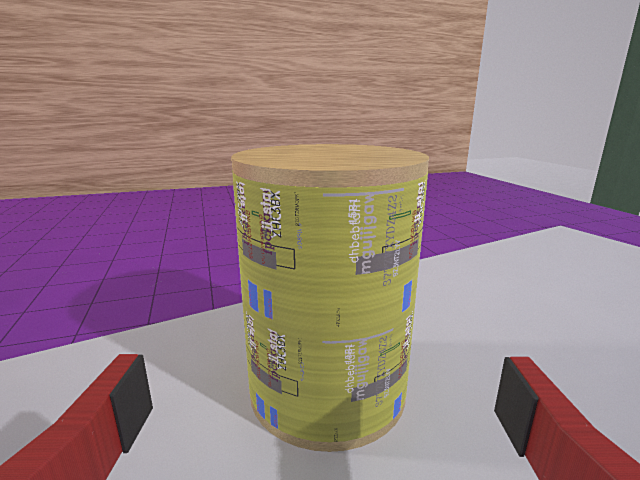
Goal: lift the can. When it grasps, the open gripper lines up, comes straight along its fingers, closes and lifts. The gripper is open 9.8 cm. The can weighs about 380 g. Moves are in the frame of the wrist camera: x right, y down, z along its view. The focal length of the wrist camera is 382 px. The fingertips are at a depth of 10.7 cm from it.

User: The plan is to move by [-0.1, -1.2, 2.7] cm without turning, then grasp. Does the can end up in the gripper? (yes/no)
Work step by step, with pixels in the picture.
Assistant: Open fingertips: [181, 320] and [461, 322]
Their height above the table: 5.7 cm
Way in: clear.
The fingers overlap it by 0.4 cm from their tips.
They only catch its edge, so the first finger pushes it aside.
Answer: no
